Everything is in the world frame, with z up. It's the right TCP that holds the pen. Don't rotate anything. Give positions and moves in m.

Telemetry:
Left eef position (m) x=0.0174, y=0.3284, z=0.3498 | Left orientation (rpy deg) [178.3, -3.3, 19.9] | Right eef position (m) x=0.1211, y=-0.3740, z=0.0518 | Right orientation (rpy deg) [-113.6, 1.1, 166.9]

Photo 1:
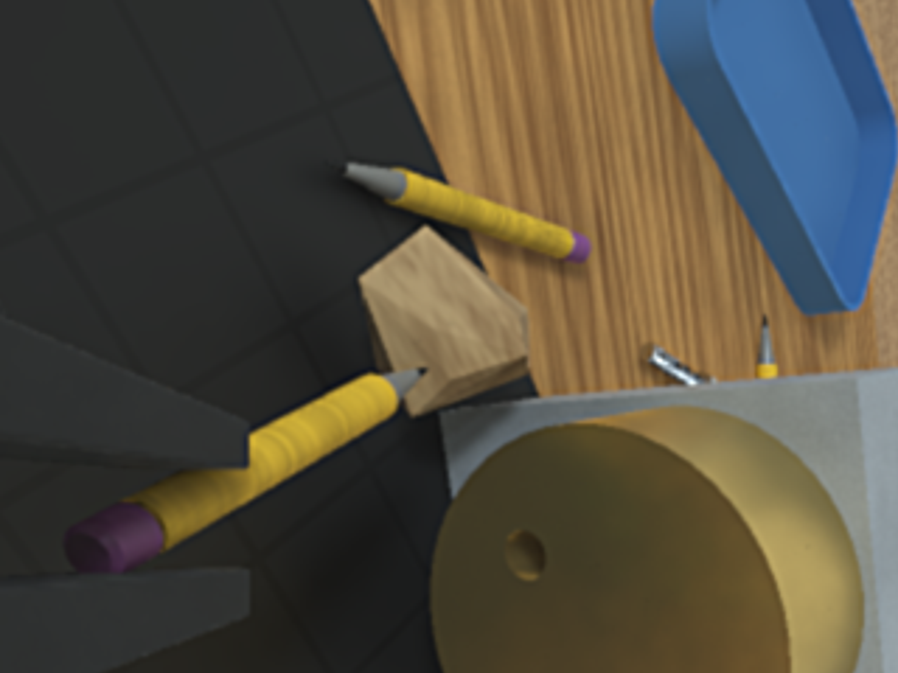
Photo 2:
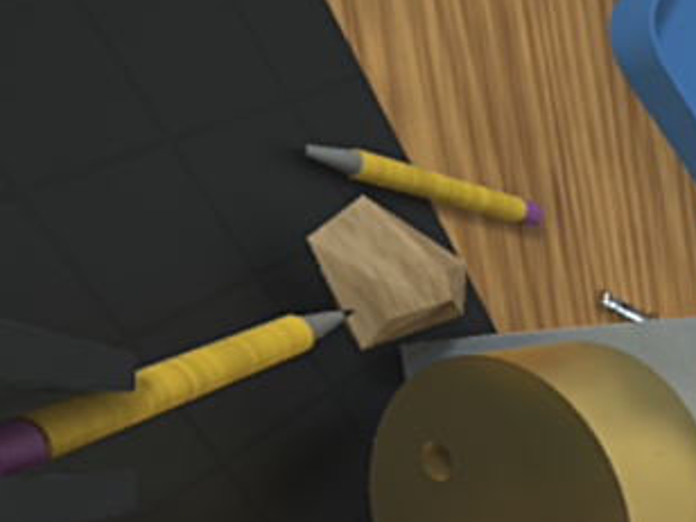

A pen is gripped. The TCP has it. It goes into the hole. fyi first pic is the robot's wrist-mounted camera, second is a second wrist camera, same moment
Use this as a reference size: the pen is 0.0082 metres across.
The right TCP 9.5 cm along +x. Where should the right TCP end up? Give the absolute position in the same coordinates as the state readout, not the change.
x=0.2161, y=-0.3740, z=0.0518
